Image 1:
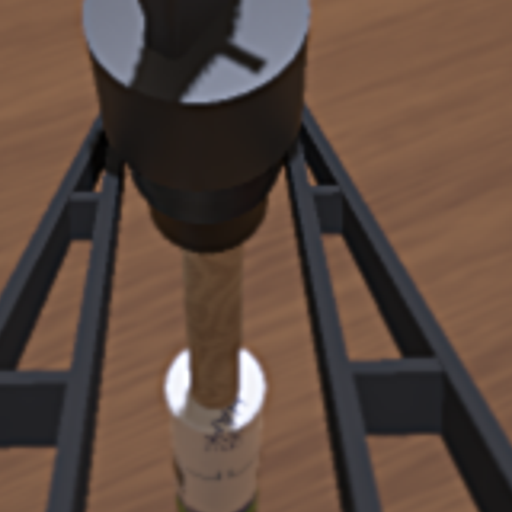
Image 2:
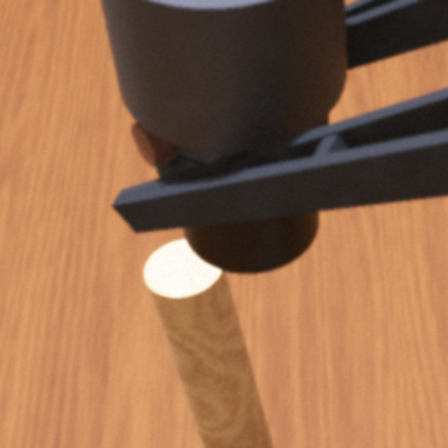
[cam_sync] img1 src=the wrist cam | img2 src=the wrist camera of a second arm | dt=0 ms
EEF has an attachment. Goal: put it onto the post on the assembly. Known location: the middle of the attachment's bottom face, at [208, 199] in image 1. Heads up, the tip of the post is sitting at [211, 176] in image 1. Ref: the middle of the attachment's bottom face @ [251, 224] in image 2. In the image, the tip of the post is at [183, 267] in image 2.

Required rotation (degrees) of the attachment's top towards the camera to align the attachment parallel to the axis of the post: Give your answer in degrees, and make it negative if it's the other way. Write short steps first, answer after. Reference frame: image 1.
If it were straight, the attachment would be seen about 35° from end-on
It's seen about 28° from end-on
Its top leans 35 - 28 = 7° nearer to the camera, so its bottom points further from the camera
Answer: -7
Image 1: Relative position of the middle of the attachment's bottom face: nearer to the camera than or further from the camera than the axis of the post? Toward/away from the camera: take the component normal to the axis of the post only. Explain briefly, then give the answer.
Image 1: bottom at [208, 199], post at [211, 176]
Image 2: bottom at [251, 224], post at [183, 267]
Let g be the gap along the axis, d the offset away from image 1's camera, and s the offset to the right in image 1
s ≈ -0.5 mm
In image 1 it looks -2.9 mm out along the axis: 0.58 g + 0.81 d = -2.9
In image 2 it looks 8.7 mm across the axis (right is positive): -0.8 d + 0.6 s = 8.7
Solving: g = 10.7 mm, d = -11.2 mm
Answer: Nearer
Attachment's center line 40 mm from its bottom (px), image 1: [196, 6]
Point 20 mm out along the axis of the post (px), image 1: [209, 84]
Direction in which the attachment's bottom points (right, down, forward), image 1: [0.02, 0.62, 0.78]
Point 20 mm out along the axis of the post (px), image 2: [145, 145]
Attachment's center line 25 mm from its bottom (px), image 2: [232, 55]
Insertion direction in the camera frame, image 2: [0.05, 0.69, 0.73]
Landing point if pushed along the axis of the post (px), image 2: [266, 286]
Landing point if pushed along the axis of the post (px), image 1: [209, 245]
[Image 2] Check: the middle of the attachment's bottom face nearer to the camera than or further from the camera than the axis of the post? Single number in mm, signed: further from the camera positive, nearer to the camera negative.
-6.8
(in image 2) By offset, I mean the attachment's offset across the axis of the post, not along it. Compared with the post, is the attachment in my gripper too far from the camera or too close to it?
It's too close to the camera.
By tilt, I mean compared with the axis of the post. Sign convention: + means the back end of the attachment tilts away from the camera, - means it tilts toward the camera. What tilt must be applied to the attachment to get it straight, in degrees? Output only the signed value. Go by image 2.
+4
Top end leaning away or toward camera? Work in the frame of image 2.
toward
